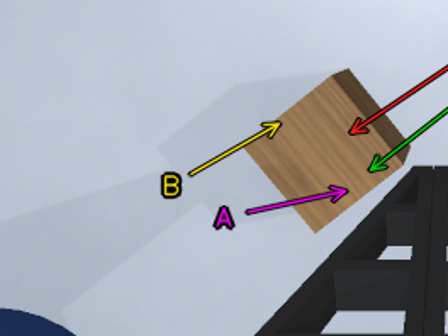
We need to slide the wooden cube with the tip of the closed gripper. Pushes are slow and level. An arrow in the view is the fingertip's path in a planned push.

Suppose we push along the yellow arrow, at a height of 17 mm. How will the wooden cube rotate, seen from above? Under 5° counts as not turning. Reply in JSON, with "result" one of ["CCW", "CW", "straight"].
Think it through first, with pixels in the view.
The push goes from (190, 174) to (278, 124).
In the view, it goes mostly right.
The center of mass is at (332, 146).
The push's line passes above the center of mass.
Pushing right, above the center of mass, turns it clockwise.
Answer: {"result": "CW"}
